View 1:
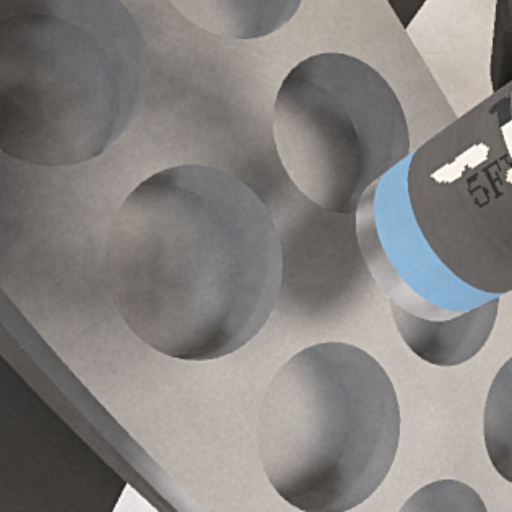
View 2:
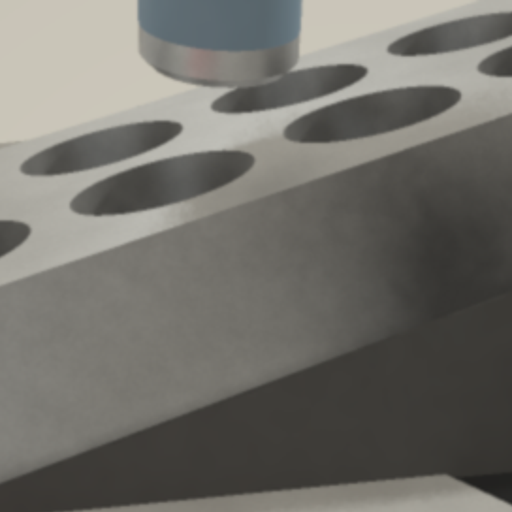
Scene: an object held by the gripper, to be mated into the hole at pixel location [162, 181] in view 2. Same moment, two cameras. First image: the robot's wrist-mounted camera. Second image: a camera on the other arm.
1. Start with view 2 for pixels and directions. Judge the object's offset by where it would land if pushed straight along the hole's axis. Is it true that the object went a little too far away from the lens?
Yes
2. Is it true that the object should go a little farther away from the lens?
No
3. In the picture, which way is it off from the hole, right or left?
right
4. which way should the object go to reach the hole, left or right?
left
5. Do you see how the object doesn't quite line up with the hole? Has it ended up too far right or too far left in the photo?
It's ended up too far right.
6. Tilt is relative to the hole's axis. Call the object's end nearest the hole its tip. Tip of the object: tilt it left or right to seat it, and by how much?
Right by 15°
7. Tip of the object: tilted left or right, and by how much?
Left by 15°
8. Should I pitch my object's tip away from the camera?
No.
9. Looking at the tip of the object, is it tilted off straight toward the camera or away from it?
Away
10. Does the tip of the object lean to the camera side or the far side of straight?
It leans to the far side, by 10°.
